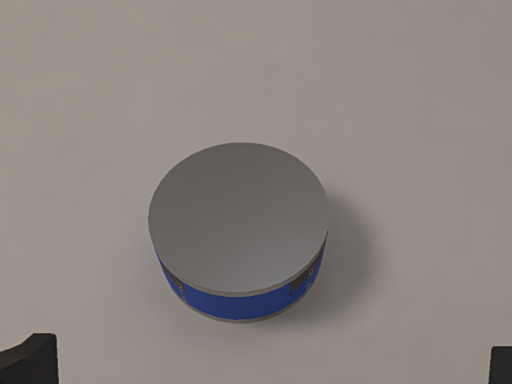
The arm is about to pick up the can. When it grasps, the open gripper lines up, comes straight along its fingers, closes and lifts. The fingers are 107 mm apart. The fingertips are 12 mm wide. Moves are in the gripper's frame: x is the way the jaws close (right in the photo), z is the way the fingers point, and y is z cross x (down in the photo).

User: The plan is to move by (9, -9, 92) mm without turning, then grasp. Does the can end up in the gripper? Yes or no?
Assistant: No
